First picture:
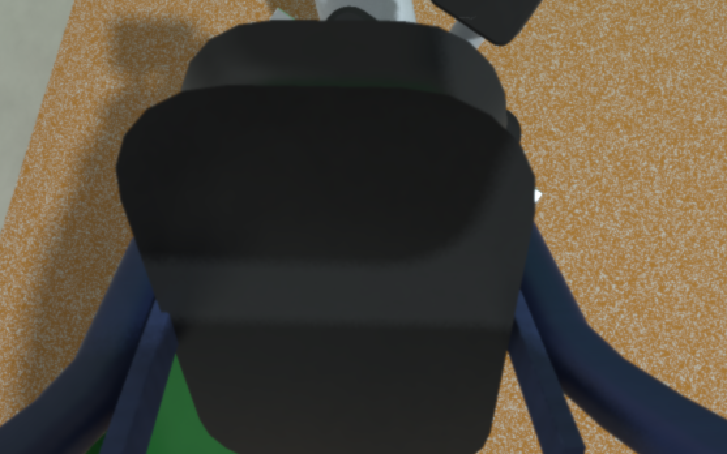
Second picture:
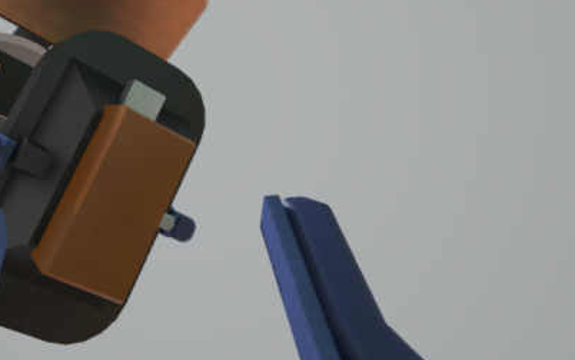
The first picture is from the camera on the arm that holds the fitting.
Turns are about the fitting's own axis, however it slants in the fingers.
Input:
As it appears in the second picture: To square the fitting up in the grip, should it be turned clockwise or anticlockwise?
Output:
Anticlockwise
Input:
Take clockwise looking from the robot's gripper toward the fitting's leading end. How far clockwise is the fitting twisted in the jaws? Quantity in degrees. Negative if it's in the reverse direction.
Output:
-1.6
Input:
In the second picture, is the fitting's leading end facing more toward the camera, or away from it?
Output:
Toward
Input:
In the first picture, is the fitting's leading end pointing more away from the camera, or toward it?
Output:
Away
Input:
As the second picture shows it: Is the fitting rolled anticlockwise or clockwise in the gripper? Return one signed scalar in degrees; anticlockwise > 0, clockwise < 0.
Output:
-1.6
